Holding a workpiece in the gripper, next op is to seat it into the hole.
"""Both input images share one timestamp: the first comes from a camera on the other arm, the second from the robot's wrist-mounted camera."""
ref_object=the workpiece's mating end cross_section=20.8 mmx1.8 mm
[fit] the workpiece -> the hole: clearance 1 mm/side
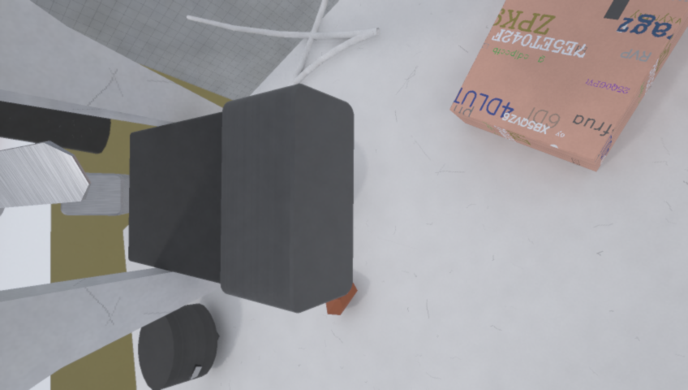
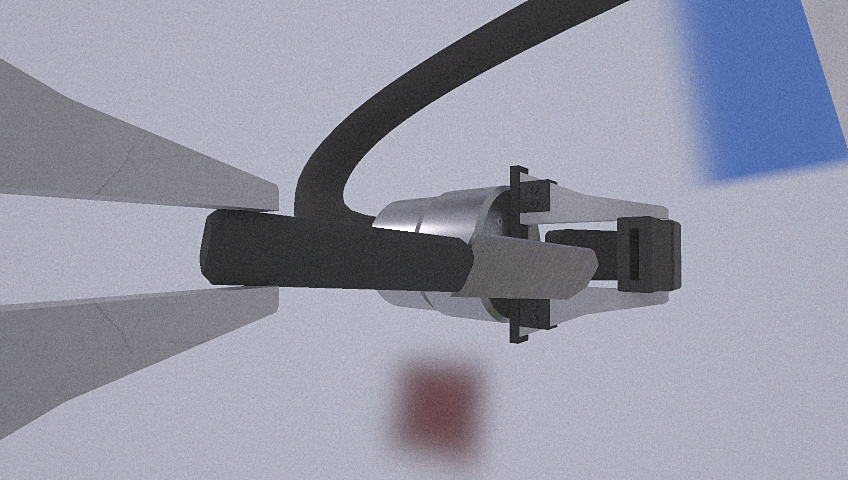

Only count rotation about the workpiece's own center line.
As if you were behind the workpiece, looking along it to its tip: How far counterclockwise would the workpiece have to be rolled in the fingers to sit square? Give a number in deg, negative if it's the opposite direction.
28.9
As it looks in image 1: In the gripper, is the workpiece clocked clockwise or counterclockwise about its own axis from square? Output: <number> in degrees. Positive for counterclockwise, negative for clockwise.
28.9
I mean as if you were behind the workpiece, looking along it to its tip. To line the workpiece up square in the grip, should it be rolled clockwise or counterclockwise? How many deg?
28.9° counterclockwise
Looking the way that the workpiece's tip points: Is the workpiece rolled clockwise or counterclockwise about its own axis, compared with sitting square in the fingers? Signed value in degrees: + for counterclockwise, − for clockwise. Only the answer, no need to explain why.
-28.9
